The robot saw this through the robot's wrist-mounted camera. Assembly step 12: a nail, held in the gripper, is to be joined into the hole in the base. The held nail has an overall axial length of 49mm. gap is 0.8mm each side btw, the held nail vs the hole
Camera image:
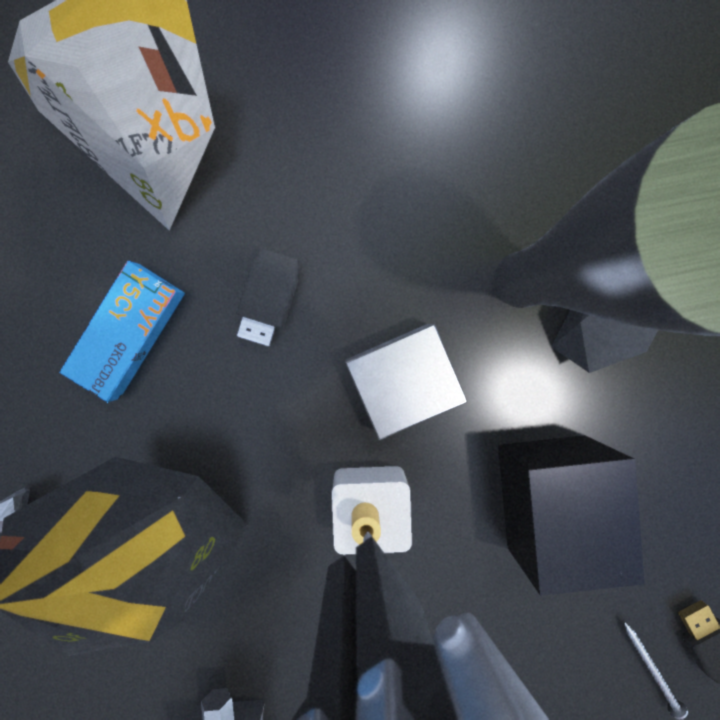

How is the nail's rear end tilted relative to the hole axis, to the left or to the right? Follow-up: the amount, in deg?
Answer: 0°
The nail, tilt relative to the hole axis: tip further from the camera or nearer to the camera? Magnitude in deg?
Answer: further, 1°
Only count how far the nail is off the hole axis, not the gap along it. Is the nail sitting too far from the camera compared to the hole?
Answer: No
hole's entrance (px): (366, 531)
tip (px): (367, 532)
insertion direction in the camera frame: [-0.01, -0.06, 1.00]
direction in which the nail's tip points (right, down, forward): [-0.01, -0.03, 1.00]
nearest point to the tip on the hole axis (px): (367, 547)
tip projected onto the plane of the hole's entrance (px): (366, 518)
